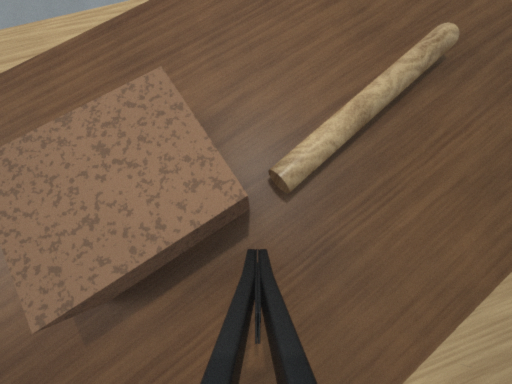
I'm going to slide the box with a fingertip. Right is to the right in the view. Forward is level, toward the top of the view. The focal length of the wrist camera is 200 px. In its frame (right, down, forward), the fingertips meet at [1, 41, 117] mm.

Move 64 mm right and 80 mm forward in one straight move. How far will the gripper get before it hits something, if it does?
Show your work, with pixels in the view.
Path of the gripper's tip: [257, 261] to [349, 137]
Height above the table: 26 mm to 26 mm
Nothing is in the way.
Answer: All the way
